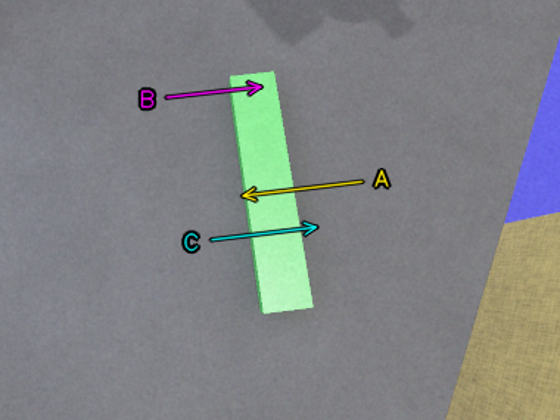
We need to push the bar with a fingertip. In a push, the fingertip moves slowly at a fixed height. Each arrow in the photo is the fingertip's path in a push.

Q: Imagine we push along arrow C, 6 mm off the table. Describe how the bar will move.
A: It slides, and turns counterclockwise by about 35° (seen from above).

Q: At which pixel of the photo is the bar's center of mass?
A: (267, 187)

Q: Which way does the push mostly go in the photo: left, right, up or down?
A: right
